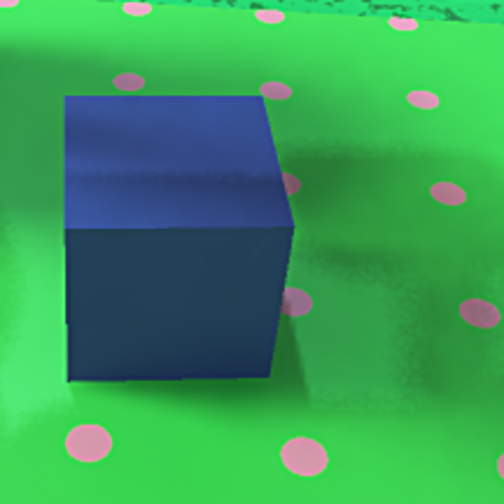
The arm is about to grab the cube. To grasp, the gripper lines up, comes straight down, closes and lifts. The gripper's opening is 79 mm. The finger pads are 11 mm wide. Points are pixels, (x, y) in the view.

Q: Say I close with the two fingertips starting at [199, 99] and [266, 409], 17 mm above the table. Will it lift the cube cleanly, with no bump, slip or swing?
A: Yes
